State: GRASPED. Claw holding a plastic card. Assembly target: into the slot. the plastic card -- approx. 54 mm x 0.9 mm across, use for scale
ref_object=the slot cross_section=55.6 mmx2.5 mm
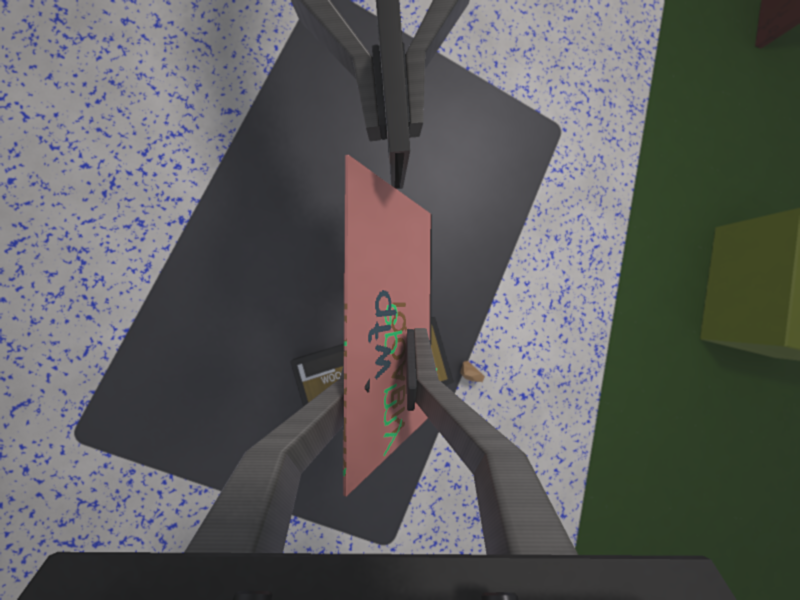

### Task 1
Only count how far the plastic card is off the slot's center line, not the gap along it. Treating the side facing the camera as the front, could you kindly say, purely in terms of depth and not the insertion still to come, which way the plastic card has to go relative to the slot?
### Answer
Toward the back
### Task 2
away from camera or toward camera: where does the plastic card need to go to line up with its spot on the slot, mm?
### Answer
away from camera, 8.1 mm
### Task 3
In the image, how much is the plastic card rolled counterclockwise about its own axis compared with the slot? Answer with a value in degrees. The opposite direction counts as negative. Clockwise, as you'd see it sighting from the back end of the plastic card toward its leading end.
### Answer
30
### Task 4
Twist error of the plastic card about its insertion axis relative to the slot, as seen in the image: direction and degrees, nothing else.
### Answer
counterclockwise 30°
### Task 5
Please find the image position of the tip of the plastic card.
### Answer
(400, 192)
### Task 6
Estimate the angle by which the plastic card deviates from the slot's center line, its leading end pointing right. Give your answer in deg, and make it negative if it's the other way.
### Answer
5
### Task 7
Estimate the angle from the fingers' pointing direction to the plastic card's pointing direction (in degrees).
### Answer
49°
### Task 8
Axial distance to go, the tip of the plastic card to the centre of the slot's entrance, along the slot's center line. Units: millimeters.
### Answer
6.9 mm
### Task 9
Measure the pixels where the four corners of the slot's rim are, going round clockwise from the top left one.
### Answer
(395, 153), (404, 152), (400, 188), (394, 188)
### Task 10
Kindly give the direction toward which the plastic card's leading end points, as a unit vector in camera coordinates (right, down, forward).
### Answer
[0.01, -1.00, 0.00]
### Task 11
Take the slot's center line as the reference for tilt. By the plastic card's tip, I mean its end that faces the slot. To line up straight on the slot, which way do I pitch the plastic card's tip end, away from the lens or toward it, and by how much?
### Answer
Toward the lens, 14°
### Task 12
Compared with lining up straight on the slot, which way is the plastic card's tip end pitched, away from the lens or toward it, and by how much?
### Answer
Away from the lens, 14°
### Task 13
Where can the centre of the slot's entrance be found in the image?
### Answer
(398, 175)
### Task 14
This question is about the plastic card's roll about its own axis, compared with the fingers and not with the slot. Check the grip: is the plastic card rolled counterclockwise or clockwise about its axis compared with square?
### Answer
counterclockwise
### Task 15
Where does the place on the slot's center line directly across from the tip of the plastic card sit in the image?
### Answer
(399, 195)
